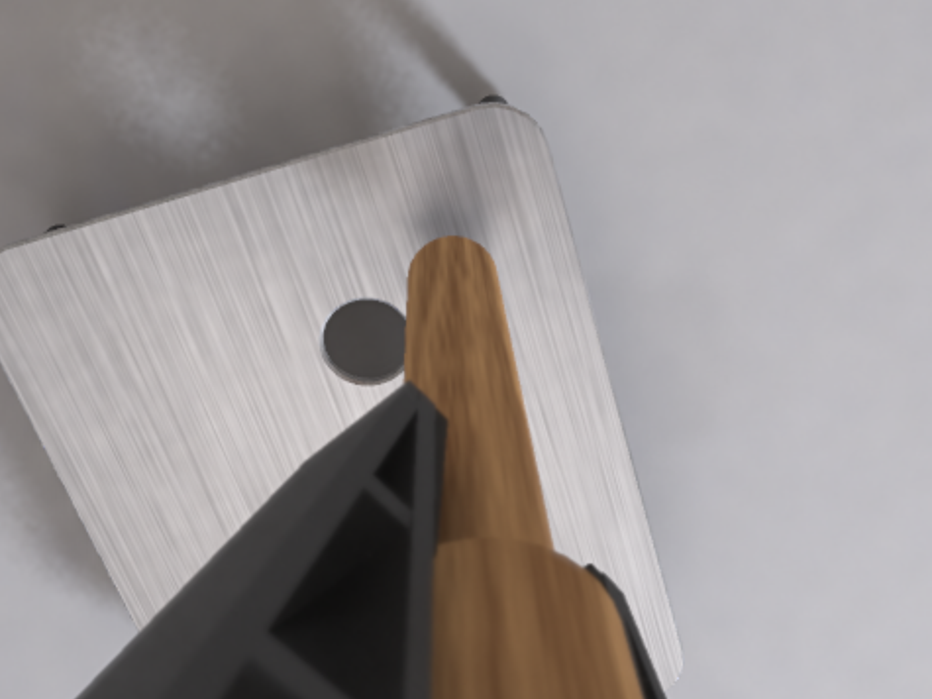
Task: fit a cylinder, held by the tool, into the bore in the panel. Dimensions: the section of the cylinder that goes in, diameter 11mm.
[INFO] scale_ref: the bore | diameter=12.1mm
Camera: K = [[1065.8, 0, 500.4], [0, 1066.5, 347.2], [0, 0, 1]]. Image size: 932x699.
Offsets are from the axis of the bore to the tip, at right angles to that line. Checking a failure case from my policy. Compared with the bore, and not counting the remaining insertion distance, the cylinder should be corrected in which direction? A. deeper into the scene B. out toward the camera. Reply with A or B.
A
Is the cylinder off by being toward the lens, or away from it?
Toward the lens, 13.0 mm.
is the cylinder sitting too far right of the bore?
yes
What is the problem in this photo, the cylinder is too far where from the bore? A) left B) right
B
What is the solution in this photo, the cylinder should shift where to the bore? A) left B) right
A
